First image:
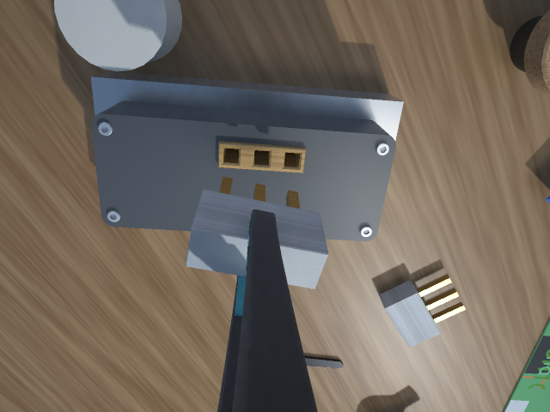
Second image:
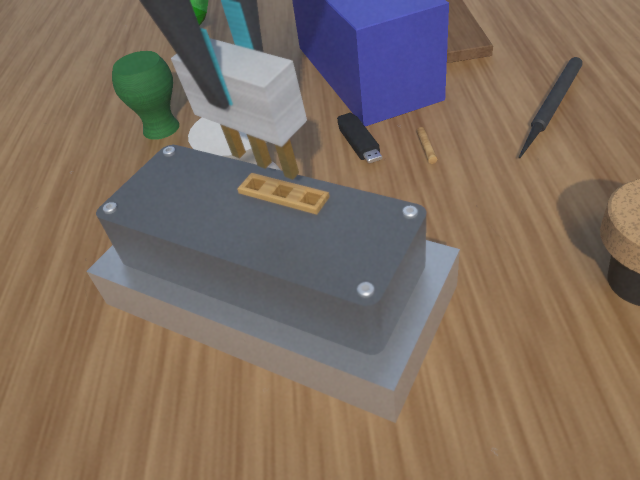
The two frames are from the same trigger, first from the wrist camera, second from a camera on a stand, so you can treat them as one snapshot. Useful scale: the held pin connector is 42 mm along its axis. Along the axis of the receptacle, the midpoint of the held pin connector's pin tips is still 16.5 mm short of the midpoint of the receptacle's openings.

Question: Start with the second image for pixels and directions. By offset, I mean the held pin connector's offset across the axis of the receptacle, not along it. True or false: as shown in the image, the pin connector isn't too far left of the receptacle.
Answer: False
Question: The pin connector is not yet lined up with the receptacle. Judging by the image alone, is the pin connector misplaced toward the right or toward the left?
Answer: Toward the left
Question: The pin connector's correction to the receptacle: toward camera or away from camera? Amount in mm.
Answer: Away from camera, 5 mm.
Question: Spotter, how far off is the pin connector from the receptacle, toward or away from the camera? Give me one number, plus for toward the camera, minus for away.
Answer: +5 mm
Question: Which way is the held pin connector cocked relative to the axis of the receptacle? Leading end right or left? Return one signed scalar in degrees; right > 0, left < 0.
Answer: +4
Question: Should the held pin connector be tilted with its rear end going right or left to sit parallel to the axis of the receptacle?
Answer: right
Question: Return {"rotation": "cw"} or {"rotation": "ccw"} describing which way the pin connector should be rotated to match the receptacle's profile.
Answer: {"rotation": "ccw"}
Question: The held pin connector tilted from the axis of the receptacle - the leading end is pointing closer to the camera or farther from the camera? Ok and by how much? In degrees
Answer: farther, 4°
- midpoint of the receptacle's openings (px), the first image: (261, 158)
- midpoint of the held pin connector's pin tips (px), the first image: (259, 188)
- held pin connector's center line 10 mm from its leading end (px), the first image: (259, 202)
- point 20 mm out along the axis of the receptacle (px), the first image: (261, 176)
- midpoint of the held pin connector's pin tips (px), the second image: (264, 164)
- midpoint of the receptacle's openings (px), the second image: (282, 189)
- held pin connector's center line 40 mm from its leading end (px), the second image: (231, 64)
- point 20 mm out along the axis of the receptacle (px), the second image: (272, 145)
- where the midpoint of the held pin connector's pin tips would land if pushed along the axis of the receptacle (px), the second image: (273, 199)
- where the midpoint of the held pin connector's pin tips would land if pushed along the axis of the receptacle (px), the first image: (260, 172)
